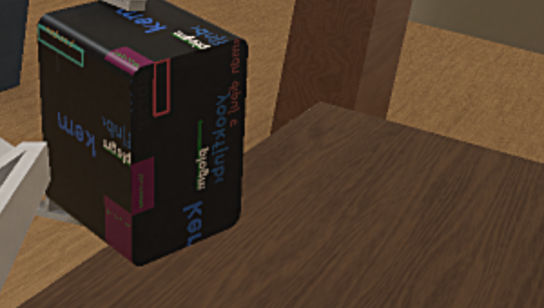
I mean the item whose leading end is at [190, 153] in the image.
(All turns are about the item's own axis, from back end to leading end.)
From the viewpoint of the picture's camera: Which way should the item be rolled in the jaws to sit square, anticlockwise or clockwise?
clockwise
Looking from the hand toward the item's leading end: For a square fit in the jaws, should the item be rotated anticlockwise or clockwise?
anticlockwise
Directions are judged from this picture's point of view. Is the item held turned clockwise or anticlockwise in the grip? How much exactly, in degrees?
anticlockwise, 12°
